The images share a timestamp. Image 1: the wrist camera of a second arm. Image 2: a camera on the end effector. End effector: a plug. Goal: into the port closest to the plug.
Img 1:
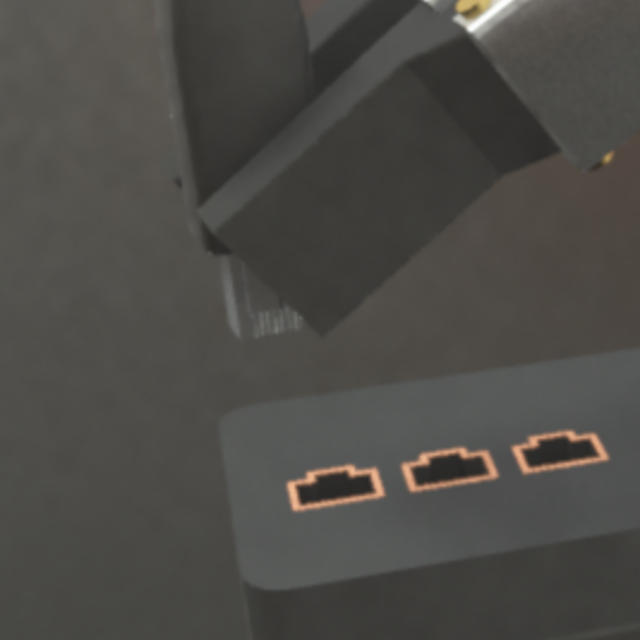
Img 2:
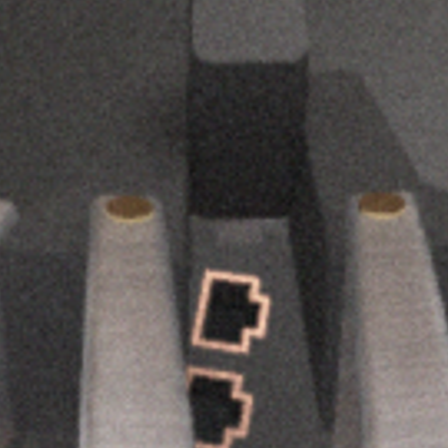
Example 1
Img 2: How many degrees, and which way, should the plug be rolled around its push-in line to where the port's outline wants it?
10.1° clockwise.
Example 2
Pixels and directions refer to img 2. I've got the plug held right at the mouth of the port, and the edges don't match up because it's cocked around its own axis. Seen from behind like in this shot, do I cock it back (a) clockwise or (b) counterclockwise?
a
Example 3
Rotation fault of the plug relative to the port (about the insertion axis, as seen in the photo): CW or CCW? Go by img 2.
CCW
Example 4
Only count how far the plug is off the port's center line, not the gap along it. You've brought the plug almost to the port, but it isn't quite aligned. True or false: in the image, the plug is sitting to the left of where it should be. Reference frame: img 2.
False
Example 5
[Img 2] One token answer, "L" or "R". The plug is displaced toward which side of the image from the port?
R
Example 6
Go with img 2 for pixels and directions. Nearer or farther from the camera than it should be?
farther
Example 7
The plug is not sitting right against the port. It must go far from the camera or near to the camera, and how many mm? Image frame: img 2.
Near to the camera, by 5.7 mm.
